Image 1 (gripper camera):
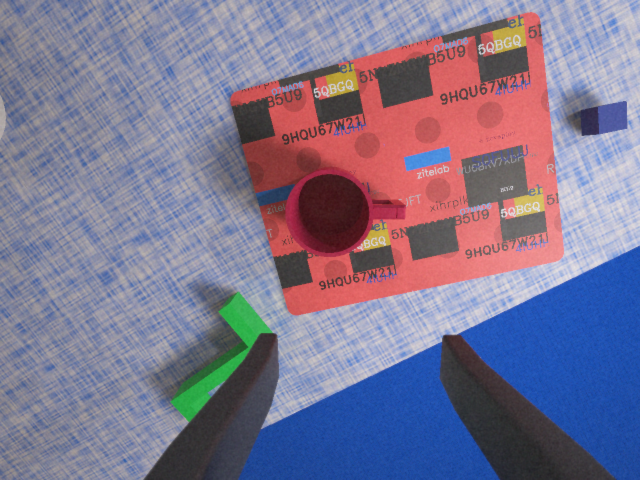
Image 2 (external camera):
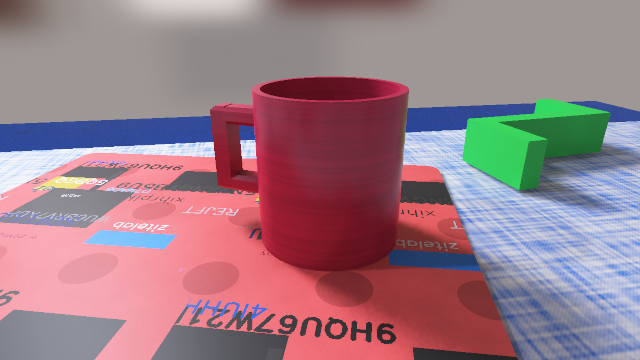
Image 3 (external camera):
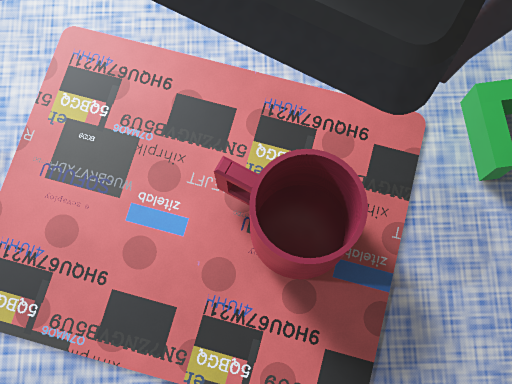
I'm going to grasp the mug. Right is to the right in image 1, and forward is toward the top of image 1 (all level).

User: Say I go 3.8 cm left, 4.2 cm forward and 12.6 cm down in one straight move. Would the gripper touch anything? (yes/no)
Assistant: no
